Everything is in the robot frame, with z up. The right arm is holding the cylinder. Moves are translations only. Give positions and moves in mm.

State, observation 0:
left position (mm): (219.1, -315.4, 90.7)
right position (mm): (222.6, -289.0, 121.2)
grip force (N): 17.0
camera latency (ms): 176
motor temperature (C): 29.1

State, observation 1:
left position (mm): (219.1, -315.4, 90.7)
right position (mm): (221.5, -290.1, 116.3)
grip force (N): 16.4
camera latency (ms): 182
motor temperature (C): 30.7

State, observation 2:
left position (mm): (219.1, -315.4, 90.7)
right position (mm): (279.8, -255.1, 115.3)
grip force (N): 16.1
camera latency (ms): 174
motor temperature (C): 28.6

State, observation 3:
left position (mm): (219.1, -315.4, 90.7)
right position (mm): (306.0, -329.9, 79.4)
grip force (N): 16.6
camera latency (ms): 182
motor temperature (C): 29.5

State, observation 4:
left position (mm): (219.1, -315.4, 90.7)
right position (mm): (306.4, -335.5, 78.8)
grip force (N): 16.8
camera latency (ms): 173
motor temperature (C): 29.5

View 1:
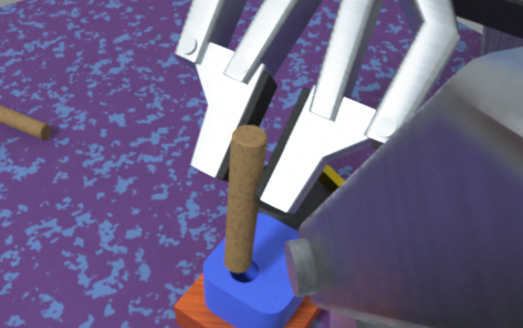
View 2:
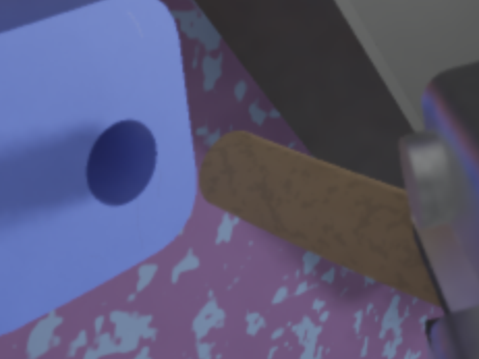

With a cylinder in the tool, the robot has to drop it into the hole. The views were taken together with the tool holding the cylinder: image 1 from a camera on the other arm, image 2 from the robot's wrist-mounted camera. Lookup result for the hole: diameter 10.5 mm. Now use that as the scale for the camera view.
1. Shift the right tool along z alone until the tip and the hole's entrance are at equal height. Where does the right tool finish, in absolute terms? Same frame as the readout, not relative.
(306.4, -335.5, 67.8)

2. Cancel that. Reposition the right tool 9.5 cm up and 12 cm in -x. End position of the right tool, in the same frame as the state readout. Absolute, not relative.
(186.4, -335.5, 173.8)
